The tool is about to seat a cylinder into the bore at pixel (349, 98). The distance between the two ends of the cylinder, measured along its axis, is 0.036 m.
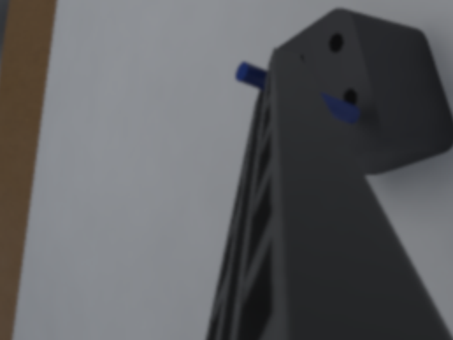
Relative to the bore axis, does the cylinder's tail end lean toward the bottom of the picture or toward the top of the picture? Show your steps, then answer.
Tip at (352, 114)
30 mm back along its center line: (262, 79)
If it were straight, that would be at (263, 107)
The difference has a component of 27.9 px toward the top of the picture
At about 4.36 px/mm, that's 27.9 / 4.36 = 6.4 mm
Its tail end leans asin(6.4 / 30) = 12° that way, so its tip points toward the bottom of the picture
Answer: up
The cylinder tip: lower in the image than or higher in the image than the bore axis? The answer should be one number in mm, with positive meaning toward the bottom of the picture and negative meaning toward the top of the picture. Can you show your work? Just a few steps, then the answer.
Tip at (352, 114), bore at (349, 98)
Gap along the axis ≈ 3.5 mm
Pushed straight in, it lands at (361, 115)
Its miss has a component of 16.1 px toward the bottom of the picture
Scale that way ≈ 3.68 px/mm
Offset = 16.1 / 3.68 = 4.4 mm
Answer: +4.4
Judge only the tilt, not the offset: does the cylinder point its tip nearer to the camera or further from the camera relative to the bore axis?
nearer
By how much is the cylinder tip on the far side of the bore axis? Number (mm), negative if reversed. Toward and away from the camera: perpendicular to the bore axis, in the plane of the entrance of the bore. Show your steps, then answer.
Tip at (352, 114), bore at (349, 98)
Gap along the axis ≈ 3.5 mm
Pushed straight in, it lands at (361, 115)
Its miss has a component of 13.2 px nearer to the camera
Scale that way ≈ 2.78 px/mm
Offset = 13.2 / 2.78 = 4.7 mm
Answer: -4.7
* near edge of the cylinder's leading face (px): (359, 115)
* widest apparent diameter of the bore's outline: 18 px
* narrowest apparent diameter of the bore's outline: 14 px
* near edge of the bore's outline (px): (356, 98)
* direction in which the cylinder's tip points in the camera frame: [0.79, 0.34, 0.52]
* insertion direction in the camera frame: [0.78, 0.13, 0.61]
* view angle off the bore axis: 43 deg
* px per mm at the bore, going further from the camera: 2.7
